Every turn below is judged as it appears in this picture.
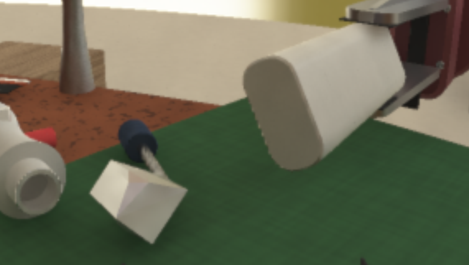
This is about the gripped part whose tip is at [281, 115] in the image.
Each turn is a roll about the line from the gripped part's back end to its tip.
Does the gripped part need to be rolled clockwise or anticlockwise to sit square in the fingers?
Clockwise
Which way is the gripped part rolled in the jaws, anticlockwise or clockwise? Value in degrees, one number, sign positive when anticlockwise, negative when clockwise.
27
